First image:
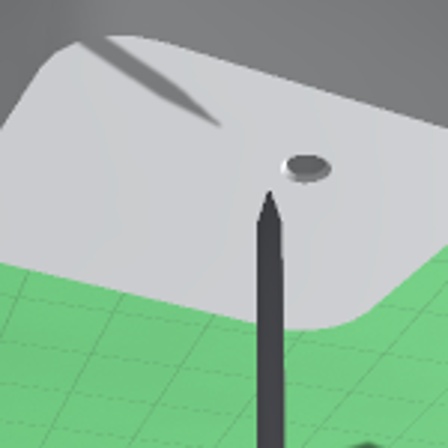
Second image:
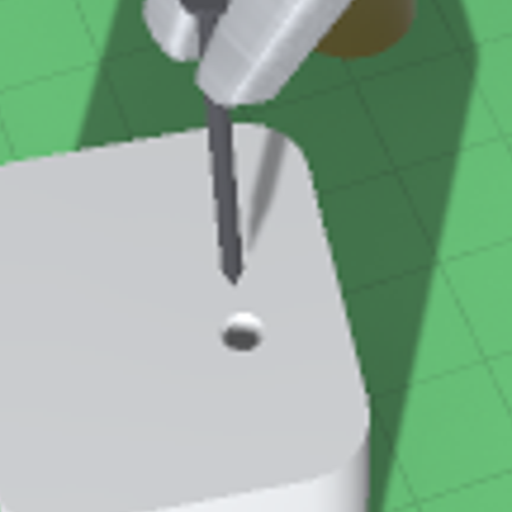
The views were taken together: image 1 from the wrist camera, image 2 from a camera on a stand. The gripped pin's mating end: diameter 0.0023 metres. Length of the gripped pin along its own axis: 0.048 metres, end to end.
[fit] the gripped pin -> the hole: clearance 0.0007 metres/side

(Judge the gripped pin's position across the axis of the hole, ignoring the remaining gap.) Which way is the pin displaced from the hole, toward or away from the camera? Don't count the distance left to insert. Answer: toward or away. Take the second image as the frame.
away

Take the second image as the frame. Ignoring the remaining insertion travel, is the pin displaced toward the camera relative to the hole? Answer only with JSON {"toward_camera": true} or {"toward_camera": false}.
{"toward_camera": false}
